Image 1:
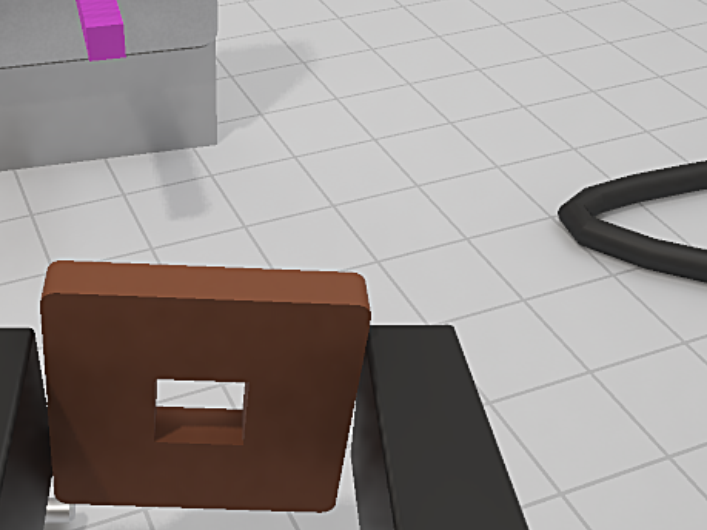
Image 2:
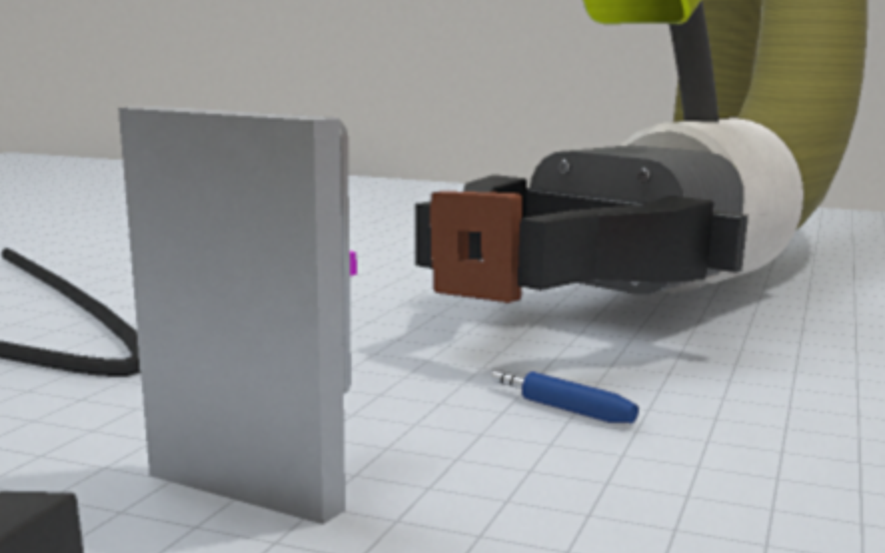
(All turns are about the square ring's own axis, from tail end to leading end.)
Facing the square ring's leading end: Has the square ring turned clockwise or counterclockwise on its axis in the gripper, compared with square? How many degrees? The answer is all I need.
Counterclockwise, 4°
